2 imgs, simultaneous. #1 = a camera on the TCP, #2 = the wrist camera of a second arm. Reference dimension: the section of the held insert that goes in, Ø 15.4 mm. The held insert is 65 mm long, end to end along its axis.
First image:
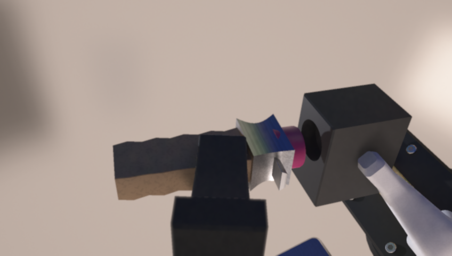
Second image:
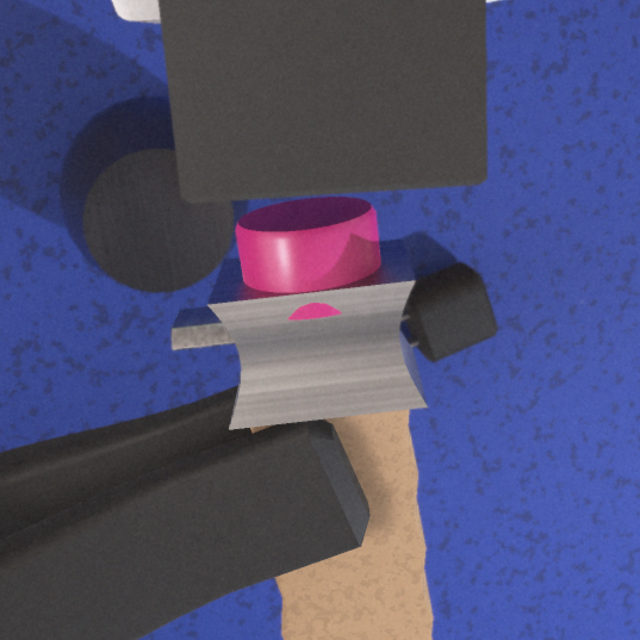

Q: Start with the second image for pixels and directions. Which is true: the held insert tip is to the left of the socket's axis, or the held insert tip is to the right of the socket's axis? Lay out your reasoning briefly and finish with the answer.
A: Leading end at (304, 213), socket at (333, 143)
Gap along the axis ≈ 7.7 mm
Pushed straight in, it lands at (299, 143)
Its miss has a component of 33.6 px left
Scale that way ≈ 9.51 px/mm
Offset = 33.6 / 9.51 = 3.5 mm
Answer: Left

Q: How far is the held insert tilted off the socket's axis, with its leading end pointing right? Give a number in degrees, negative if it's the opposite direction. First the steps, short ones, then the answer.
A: Leading end at (304, 213)
50 mm back along its center line: (355, 598)
If it were straight, that would be at (333, 597)
The difference has a component of 22.5 px right
At about 7.96 px/mm, that's 22.5 / 7.96 = 2.8 mm
Its tail end leans asin(2.8 / 50) = 3° that way, so its leading end points left
Answer: -3

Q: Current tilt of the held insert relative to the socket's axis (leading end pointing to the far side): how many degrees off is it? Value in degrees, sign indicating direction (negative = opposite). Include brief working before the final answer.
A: Leading end at (304, 213)
50 mm back along its center line: (355, 598)
If it were straight, that would be at (333, 597)
The difference has a component of 2.9 px to the near side
At about 5.34 px/mm, that's 2.9 / 5.34 = 0.5 mm
Its tail end leans asin(0.5 / 50) = 1° that way, so its leading end points to the far side
Answer: +1
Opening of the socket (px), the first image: (310, 140)
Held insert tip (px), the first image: (297, 146)
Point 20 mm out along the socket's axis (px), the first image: (262, 148)
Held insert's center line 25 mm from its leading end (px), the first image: (231, 155)
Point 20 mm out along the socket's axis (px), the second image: (344, 321)
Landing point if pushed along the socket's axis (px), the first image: (316, 143)

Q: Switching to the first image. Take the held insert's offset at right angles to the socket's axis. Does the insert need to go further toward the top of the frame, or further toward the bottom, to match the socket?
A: Further toward the top

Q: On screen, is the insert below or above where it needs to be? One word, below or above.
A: below

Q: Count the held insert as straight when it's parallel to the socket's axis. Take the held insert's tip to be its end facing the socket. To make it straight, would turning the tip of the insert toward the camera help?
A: No
